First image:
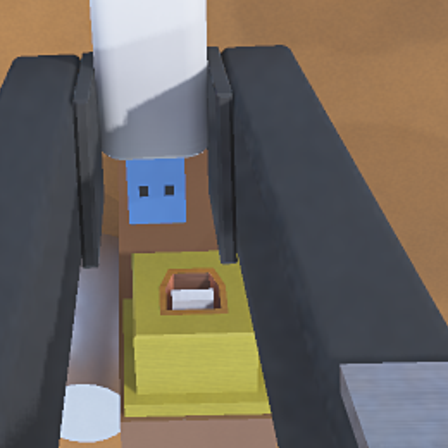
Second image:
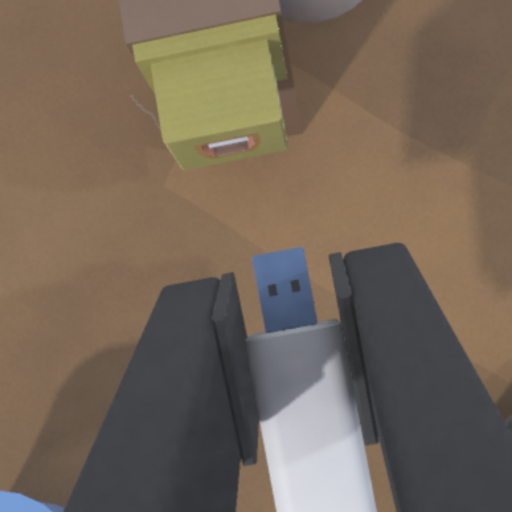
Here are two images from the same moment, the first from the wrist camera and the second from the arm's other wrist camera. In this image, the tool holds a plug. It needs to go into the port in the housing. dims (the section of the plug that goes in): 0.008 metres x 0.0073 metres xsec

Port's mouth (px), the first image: (192, 291)
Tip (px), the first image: (157, 209)
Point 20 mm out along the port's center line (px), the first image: (190, 194)
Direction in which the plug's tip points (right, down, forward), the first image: [0.07, 0.89, 0.45]
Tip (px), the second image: (278, 251)
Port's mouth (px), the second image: (229, 146)
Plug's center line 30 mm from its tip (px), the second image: (314, 442)
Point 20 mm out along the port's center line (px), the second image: (250, 268)
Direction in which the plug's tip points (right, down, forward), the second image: [-0.18, -0.98, 0.03]
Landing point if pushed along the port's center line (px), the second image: (257, 138)
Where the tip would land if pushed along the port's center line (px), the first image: (161, 299)
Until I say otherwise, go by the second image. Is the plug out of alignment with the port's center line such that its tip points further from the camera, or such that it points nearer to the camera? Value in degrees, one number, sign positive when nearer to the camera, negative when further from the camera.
8.5
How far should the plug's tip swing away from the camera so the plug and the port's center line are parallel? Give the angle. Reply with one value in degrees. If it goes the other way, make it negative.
8.5
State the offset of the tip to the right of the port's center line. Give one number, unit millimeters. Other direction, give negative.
5
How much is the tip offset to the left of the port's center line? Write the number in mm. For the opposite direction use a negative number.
-5
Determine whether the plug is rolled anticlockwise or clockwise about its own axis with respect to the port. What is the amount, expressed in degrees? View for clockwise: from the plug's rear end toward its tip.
0.0 deg
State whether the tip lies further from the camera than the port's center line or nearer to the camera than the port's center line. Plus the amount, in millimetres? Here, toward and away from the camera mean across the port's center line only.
Nearer, 2 mm
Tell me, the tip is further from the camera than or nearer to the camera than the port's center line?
Nearer
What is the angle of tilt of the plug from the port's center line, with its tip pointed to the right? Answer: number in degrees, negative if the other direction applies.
-0.6
